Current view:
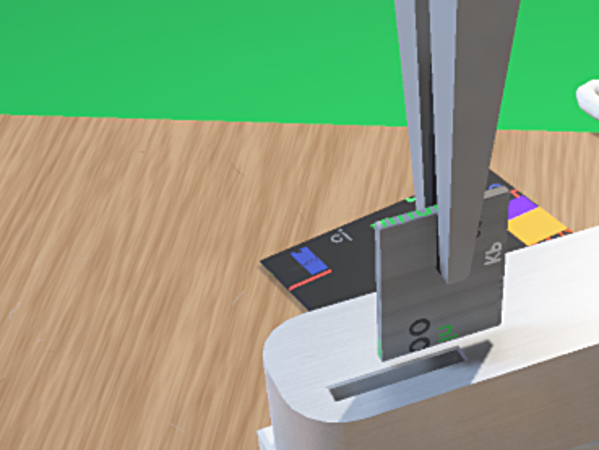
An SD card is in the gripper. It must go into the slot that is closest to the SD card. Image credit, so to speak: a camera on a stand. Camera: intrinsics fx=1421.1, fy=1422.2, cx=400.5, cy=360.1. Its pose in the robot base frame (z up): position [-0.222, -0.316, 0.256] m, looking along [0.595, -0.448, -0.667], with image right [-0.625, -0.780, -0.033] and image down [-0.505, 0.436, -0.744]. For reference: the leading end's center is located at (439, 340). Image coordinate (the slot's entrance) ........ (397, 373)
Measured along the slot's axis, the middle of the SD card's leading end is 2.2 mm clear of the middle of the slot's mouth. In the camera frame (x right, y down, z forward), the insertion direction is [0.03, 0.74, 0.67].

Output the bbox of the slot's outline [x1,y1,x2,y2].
[328, 347, 465, 400]
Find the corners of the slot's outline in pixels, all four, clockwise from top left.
(328, 387), (456, 347), (465, 359), (335, 400)
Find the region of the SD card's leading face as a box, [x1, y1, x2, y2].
[377, 318, 500, 363]
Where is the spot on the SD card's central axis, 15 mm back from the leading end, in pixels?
(441, 280)
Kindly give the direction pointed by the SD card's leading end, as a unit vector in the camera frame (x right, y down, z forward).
[0.00, 0.69, 0.72]
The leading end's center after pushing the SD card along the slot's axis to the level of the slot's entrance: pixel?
(440, 349)
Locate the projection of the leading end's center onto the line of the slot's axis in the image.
(397, 364)
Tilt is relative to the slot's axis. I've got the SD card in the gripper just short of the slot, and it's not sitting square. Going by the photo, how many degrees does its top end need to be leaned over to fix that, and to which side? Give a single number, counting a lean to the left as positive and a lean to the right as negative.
2°
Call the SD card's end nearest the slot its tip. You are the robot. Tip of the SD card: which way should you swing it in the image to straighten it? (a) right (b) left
a
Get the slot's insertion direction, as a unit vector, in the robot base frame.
[0.00, 0.00, -1.00]
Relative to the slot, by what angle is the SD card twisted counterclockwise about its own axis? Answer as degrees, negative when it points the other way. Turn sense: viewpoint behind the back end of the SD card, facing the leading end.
0
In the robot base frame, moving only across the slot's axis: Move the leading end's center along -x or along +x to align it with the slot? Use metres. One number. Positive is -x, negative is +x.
-0.0001
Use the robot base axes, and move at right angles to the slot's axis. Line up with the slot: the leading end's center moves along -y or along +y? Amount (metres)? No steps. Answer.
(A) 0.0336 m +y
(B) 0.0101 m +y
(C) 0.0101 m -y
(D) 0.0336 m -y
B
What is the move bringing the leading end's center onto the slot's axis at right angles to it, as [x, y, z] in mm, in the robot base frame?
[0.1, 10.1, 0.0]
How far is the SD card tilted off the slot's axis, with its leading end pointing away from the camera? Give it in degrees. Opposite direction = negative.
4
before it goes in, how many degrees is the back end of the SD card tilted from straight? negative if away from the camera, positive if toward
+4°
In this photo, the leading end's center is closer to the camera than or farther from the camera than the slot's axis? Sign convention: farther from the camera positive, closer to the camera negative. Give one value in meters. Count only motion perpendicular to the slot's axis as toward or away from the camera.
0.0062
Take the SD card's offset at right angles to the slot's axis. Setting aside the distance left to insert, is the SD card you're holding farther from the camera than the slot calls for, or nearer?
Farther
